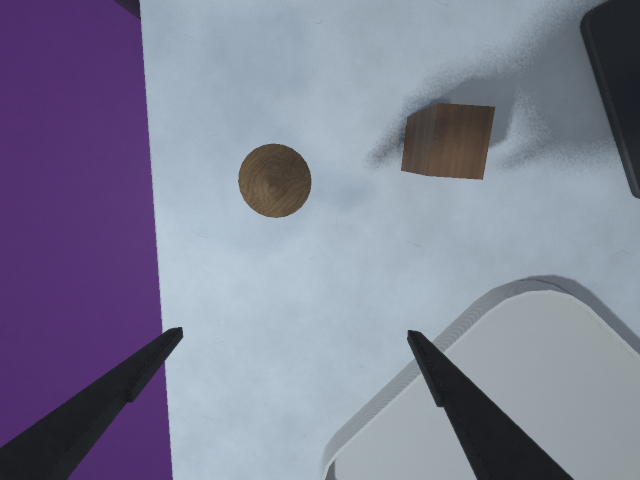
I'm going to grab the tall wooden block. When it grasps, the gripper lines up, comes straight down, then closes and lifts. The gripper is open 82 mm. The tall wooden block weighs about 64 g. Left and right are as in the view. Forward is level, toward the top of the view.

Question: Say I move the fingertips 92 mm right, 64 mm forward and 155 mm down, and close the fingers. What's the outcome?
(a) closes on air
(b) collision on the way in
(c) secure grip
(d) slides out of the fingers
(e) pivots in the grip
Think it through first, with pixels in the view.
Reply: Open fingertips: (378, 154) and (487, 155)
Their height above the table: 20 mm
Way in: clear.
The fingers overlap it by 57 mm from their tips.
Width at the pads: 32 mm
Once gripped, the pads press on it head-on.
Weight: about 64 g
Center of mass: (440, 144), 7 mm horizontally from the middle of where it's gripped
The pads can hold that.
Answer: c
